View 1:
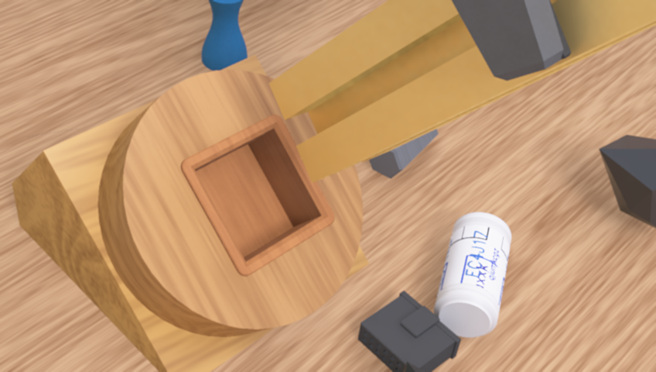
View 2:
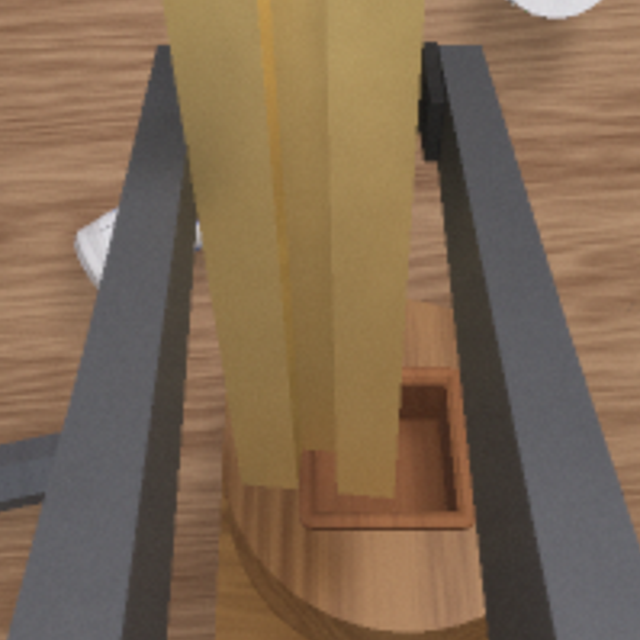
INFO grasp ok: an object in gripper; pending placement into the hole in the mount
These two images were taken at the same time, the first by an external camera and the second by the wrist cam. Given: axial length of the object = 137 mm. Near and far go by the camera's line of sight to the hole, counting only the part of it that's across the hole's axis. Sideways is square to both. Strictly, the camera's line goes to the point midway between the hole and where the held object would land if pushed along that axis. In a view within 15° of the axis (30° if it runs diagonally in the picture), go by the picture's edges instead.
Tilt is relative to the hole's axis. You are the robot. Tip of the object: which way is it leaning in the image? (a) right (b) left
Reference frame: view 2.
a
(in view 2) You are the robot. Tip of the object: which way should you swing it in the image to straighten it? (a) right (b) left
b
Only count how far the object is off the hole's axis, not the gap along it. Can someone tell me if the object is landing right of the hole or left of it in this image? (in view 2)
It's landing left of it.
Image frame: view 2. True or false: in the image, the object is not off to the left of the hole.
False
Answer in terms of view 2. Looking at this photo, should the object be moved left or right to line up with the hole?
It should be moved right.
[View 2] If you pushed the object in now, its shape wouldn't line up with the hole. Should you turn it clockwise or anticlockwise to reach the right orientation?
Turn it anticlockwise.
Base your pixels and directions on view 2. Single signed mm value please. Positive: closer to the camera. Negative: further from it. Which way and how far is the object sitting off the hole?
11.0
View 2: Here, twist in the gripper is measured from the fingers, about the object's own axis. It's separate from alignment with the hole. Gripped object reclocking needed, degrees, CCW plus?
+6°
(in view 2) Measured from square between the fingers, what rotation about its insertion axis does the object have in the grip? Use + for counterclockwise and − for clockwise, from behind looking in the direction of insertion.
-6°
